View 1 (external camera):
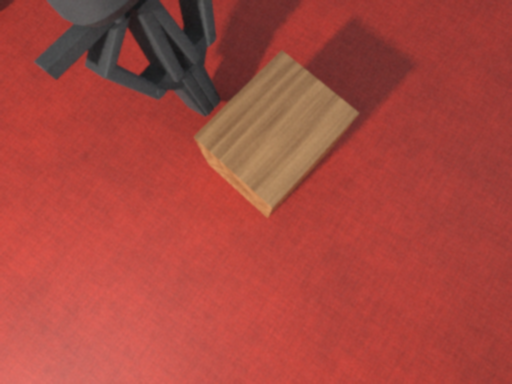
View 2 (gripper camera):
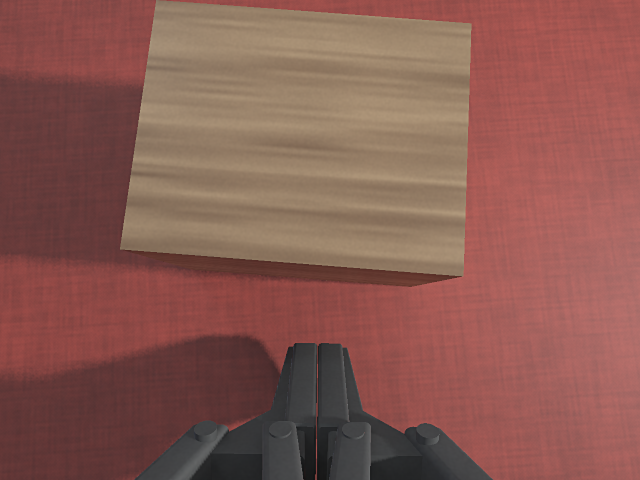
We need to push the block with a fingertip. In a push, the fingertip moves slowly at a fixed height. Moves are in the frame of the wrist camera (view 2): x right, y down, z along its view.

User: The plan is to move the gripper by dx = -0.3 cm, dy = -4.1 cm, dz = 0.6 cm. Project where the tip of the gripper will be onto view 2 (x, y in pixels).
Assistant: (307, 239)

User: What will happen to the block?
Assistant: It slides along with almost no turn.
